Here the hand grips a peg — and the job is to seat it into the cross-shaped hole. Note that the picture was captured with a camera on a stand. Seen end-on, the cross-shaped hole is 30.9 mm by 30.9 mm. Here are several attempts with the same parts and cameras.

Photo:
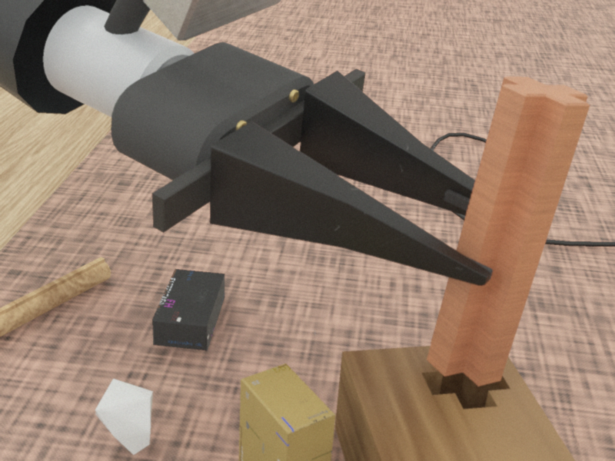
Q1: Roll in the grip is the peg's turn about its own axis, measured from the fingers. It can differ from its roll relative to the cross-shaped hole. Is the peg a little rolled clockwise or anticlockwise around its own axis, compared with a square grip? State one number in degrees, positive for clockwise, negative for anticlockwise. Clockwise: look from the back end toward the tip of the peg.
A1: +25

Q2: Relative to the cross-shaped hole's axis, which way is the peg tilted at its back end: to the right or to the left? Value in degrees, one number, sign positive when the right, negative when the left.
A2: +5

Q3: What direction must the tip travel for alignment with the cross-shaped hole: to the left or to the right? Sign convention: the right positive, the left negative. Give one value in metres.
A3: +0.0018

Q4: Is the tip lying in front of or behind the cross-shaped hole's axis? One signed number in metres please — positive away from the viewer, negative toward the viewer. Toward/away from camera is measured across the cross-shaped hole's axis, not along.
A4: +0.0036
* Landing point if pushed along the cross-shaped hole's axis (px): (462, 374)

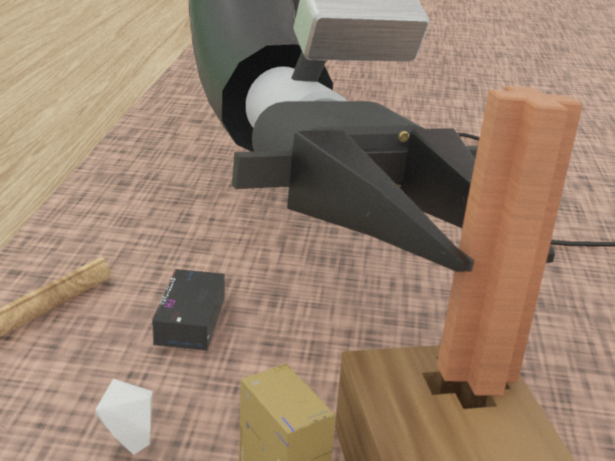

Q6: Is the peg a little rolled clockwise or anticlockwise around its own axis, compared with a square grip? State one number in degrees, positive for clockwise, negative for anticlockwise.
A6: +17

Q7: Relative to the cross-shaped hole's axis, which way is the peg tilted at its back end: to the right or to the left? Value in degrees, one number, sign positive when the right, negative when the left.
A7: +1

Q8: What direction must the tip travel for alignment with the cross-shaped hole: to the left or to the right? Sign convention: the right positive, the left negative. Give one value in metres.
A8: -0.0036

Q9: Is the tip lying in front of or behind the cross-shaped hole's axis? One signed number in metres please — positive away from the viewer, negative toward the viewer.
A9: +0.0027
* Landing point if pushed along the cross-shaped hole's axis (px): (475, 378)

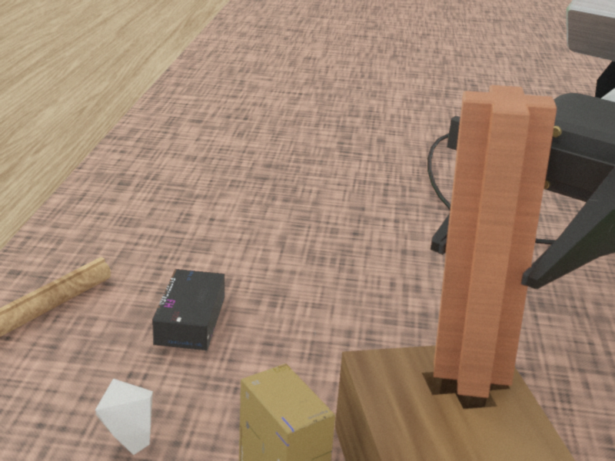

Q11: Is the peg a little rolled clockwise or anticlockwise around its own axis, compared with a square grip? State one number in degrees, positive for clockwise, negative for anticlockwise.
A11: -27

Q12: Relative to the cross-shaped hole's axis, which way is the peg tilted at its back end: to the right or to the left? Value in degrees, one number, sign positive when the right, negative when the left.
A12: -3

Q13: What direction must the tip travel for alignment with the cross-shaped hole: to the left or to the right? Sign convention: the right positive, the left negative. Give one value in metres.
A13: -0.0018

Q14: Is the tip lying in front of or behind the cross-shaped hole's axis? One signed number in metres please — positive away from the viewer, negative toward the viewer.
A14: +0.0010
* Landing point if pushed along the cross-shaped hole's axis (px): (470, 380)

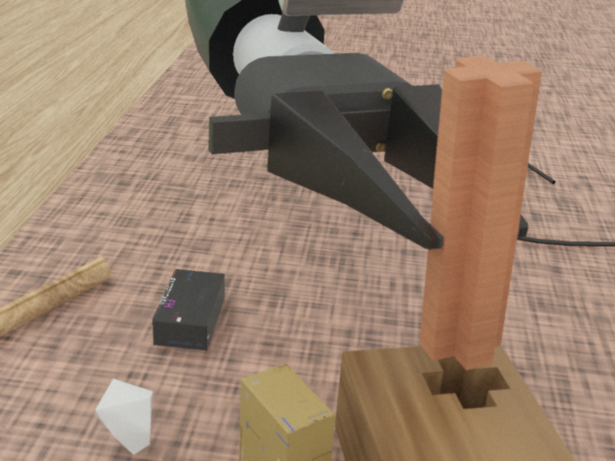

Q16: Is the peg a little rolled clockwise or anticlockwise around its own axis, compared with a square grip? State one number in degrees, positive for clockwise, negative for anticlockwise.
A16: +2

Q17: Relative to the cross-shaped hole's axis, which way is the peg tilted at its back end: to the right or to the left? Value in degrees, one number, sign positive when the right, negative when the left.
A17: -3

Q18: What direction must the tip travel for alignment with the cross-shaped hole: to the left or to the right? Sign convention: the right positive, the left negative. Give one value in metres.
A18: +0.0045

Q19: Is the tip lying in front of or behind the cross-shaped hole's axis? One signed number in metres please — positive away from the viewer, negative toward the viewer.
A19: +0.0042
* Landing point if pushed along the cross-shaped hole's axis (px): (455, 371)

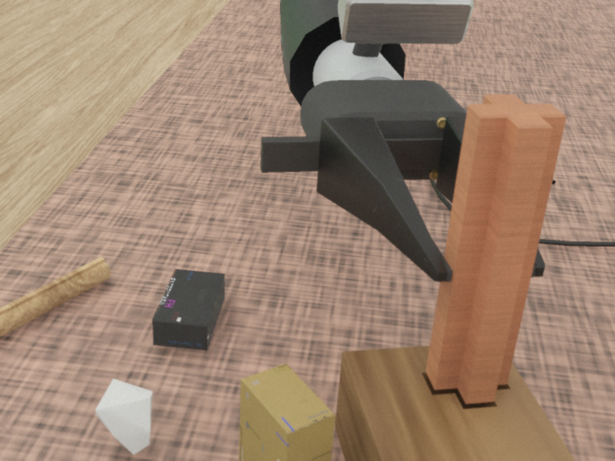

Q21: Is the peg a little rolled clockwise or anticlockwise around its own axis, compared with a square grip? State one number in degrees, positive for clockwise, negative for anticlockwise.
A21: 0

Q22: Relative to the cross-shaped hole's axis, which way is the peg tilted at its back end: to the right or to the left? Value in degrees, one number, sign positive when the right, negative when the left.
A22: 0

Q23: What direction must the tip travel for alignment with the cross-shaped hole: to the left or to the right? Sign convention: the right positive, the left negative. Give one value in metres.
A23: 0.0000

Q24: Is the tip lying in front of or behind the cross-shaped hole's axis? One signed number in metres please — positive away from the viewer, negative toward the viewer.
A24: 0.0000
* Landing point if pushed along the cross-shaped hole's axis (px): (465, 380)

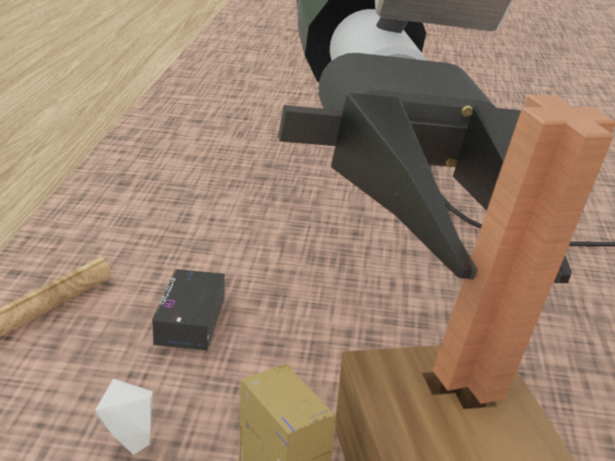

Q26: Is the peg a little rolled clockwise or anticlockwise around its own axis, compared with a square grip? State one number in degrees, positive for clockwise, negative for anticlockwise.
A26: -13

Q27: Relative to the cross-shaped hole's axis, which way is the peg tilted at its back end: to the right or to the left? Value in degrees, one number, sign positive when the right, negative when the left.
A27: +7

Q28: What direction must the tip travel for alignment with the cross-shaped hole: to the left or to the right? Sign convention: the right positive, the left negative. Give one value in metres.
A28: -0.0018

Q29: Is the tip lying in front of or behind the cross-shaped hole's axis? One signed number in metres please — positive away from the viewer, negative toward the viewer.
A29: -0.0015
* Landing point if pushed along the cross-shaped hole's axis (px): (469, 384)
